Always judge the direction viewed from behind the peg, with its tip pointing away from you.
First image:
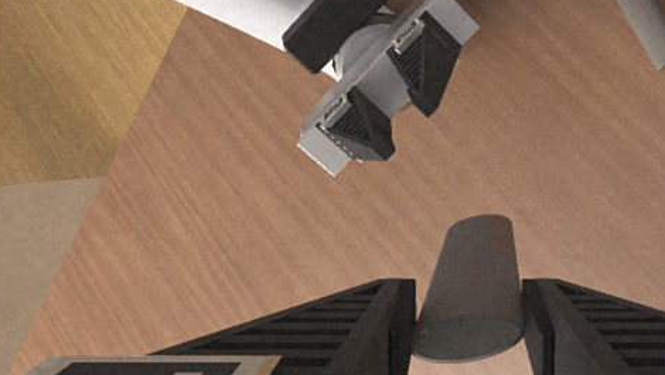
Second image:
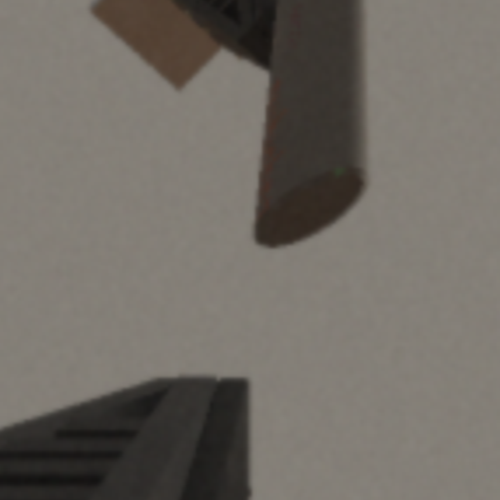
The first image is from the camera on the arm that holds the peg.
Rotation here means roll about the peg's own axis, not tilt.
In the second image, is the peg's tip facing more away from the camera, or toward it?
Toward
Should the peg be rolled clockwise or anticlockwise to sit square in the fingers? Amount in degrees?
Clockwise, 11.4°
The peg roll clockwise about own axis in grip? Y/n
No
